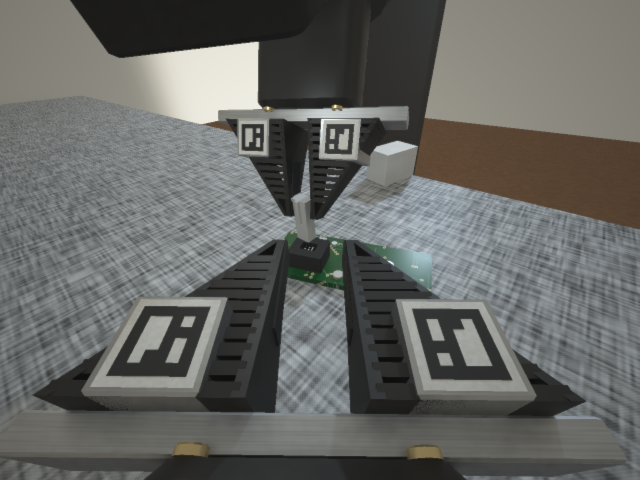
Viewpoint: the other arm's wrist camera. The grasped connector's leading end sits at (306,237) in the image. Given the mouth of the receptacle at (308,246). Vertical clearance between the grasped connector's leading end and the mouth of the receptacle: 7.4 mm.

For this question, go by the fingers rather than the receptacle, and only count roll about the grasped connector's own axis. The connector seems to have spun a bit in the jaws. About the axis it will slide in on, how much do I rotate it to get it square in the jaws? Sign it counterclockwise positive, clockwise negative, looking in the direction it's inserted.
22.6°

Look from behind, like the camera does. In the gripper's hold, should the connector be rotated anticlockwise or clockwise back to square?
It should be rotated anticlockwise by 22.6 degrees.

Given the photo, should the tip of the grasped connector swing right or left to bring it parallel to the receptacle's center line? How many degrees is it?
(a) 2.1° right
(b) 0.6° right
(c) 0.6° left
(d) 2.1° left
d

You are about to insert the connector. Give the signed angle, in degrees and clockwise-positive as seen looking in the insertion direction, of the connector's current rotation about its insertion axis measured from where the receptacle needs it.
+22.6°

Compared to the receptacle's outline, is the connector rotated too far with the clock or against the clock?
with

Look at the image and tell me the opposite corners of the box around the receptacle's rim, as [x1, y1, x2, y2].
[299, 241, 318, 251]

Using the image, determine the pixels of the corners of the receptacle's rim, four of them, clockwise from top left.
(303,241), (318,244), (314,251), (299,248)

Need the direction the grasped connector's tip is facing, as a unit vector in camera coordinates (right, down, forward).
[0.07, 0.82, 0.57]

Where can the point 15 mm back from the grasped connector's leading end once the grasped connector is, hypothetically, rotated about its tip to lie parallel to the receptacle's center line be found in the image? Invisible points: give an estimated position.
(305,214)

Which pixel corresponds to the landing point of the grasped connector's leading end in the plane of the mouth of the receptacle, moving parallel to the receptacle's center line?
(307,247)
